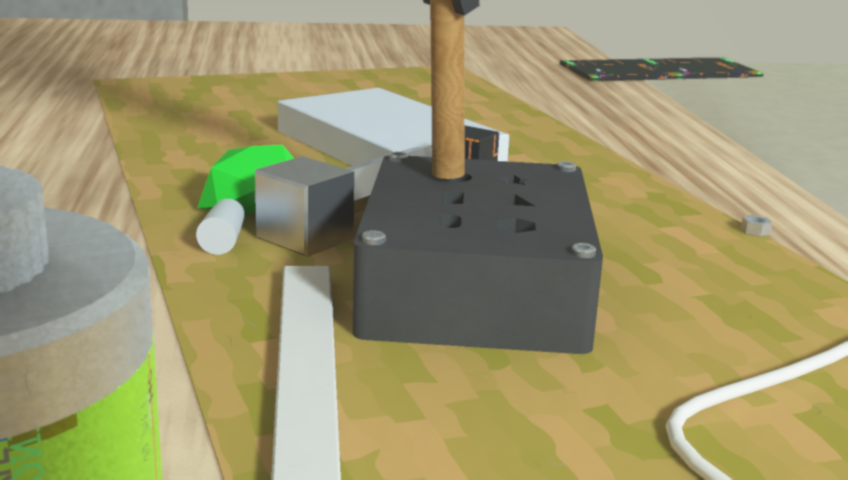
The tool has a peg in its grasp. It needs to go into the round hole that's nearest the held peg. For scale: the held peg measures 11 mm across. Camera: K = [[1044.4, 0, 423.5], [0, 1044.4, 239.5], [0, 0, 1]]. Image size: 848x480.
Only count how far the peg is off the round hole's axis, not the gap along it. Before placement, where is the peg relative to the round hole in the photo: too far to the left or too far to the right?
It's too far to the left.
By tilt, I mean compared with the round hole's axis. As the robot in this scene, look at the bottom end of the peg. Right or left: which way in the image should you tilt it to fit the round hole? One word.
left
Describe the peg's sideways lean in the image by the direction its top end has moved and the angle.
Left, 3°
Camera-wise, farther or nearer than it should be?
Nearer
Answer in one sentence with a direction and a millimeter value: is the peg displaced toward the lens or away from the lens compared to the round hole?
It is displaced 2.7 mm toward the lens.
